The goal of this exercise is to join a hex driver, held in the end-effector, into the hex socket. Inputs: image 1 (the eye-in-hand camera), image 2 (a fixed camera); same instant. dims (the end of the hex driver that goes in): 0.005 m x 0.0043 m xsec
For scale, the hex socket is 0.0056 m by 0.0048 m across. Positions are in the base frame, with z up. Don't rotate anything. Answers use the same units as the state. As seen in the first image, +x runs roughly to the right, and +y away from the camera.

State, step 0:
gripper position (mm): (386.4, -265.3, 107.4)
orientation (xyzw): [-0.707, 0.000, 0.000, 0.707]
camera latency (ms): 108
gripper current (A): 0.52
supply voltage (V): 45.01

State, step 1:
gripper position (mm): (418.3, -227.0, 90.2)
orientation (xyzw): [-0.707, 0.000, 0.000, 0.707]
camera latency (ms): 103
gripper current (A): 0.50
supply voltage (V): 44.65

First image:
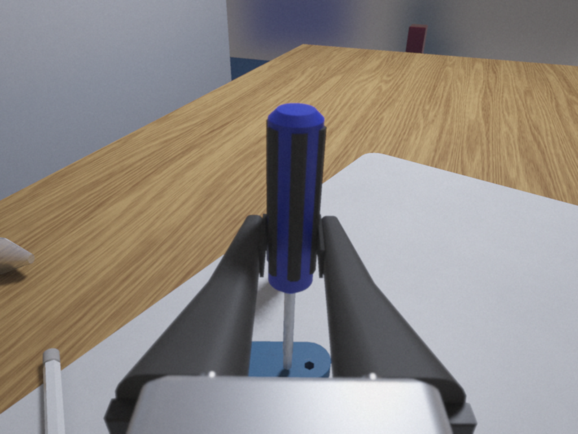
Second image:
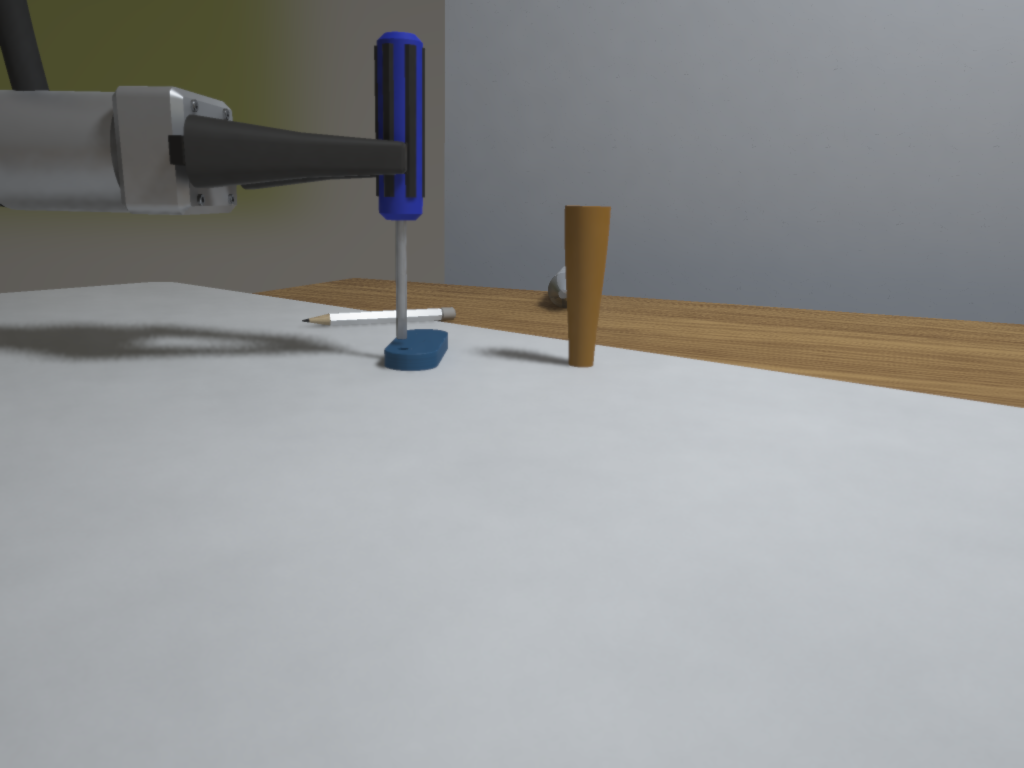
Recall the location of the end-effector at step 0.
(386.4, -265.3, 107.4)
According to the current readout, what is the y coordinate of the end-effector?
-227.0 mm
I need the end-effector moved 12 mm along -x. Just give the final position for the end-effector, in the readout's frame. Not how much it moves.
(406.3, -227.0, 90.2)
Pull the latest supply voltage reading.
44.65 V
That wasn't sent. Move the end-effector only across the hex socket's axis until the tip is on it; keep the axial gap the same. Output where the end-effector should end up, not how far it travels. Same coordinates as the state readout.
(429.5, -224.6, 90.2)
